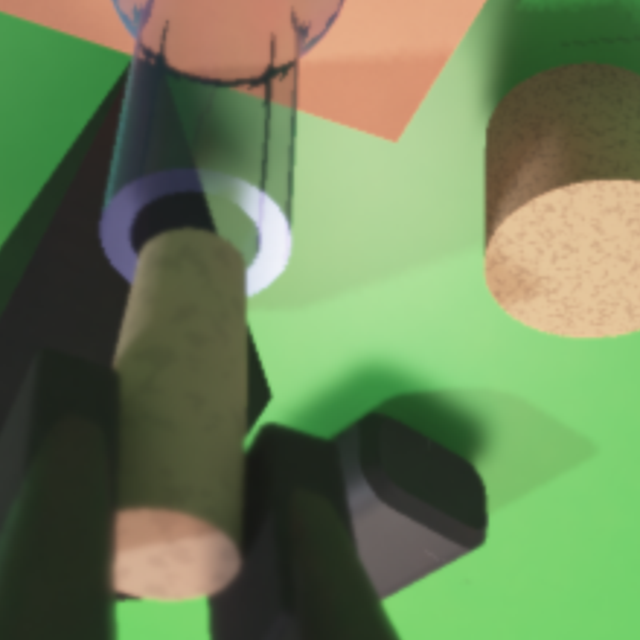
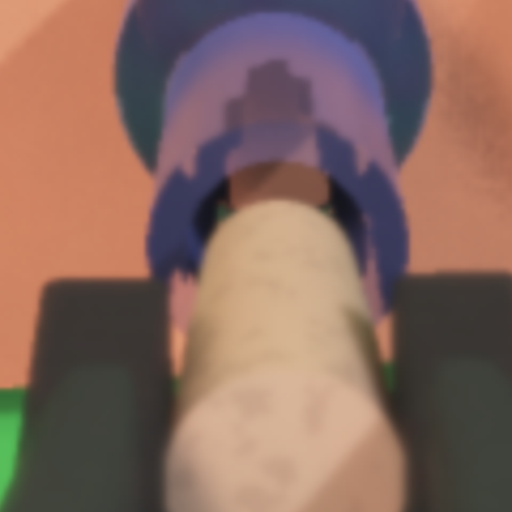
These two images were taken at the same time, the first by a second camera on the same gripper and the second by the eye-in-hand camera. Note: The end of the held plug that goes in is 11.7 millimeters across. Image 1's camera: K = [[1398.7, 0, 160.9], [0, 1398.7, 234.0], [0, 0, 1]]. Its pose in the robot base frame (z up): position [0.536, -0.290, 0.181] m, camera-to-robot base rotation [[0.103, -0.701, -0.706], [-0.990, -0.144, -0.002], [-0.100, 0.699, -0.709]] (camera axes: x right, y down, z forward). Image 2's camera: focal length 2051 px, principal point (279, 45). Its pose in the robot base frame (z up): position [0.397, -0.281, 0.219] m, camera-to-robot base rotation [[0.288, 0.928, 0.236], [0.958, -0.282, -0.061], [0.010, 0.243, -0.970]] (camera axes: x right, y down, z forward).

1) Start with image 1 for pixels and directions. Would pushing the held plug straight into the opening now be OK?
Yes. It's lined up and straight, so slide it straight in.
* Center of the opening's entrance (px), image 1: (194, 239)
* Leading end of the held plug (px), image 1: (192, 267)
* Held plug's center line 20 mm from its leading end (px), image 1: (171, 443)
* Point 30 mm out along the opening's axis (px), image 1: (163, 506)
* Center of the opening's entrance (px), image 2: (277, 247)
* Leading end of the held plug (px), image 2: (279, 272)
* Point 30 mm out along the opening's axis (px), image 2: (283, 437)
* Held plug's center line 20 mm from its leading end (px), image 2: (282, 396)
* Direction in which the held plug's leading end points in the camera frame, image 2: [-0.01, -0.24, 0.97]
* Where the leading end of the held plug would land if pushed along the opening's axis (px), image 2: (278, 252)
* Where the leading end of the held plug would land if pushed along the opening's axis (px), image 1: (195, 237)
